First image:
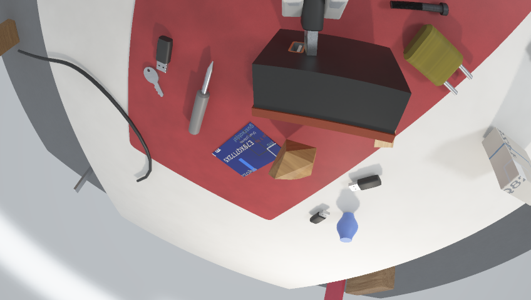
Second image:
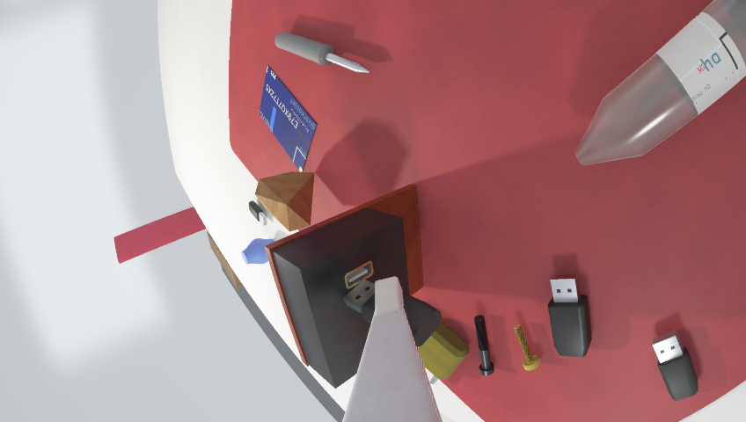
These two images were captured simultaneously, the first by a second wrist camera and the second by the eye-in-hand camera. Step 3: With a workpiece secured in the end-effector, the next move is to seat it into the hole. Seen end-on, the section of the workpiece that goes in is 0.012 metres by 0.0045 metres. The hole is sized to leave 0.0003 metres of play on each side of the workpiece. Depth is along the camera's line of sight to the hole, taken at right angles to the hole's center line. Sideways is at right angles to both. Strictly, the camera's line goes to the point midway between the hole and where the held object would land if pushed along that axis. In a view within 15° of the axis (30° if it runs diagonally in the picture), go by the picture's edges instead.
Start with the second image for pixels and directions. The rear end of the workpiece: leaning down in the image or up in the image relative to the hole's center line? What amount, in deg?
1° up
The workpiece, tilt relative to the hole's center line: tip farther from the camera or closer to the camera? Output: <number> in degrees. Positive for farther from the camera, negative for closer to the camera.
1
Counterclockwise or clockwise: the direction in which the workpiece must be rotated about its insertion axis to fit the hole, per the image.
clockwise
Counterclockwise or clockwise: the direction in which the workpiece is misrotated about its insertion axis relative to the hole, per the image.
counterclockwise
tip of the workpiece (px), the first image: (310, 50)
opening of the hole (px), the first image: (297, 46)
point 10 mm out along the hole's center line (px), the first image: (298, 27)
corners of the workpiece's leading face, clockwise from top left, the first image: (303, 46), (313, 46), (316, 56), (306, 55)
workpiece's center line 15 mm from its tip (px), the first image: (311, 20)
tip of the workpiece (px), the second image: (355, 292)
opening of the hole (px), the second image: (359, 274)
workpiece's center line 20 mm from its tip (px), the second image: (391, 310)
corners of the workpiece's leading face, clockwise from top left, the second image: (342, 297), (363, 278), (367, 286), (346, 305)
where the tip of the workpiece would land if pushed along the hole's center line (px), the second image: (354, 291)
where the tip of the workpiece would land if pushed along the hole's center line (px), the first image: (309, 51)
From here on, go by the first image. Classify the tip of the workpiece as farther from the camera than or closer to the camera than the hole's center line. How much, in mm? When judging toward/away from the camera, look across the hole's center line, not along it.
4 mm closer
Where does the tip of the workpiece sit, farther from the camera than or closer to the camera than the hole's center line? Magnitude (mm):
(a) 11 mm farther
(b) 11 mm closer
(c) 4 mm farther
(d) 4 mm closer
d
